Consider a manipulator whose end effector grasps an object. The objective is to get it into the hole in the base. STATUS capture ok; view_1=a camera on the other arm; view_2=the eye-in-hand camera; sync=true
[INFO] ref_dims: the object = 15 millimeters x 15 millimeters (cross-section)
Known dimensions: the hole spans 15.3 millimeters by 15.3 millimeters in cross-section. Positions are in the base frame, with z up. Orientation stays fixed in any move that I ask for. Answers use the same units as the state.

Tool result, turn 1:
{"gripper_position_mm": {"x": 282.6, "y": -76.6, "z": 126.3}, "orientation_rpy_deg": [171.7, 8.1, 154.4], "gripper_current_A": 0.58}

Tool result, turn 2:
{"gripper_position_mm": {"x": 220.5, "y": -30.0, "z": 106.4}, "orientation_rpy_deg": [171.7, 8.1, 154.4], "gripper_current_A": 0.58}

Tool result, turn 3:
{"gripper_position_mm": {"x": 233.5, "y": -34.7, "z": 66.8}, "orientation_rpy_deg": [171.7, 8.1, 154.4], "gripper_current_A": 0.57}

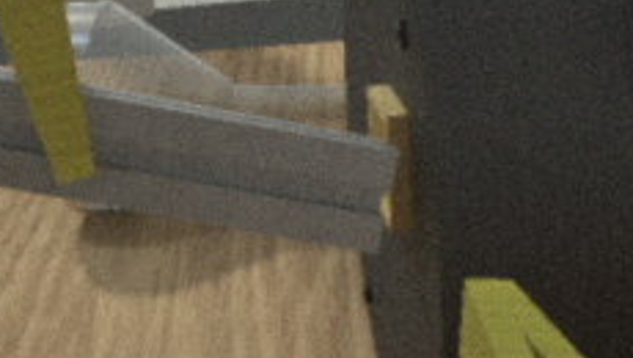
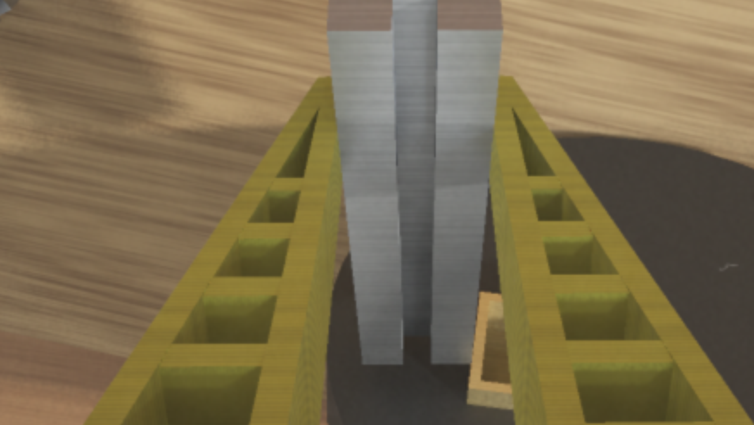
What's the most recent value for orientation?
[171.7, 8.1, 154.4]
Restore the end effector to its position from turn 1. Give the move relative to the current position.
{"x": 49.1, "y": -41.9, "z": 59.5}
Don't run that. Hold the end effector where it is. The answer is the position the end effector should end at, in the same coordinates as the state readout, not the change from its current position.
{"x": 233.5, "y": -34.7, "z": 66.8}
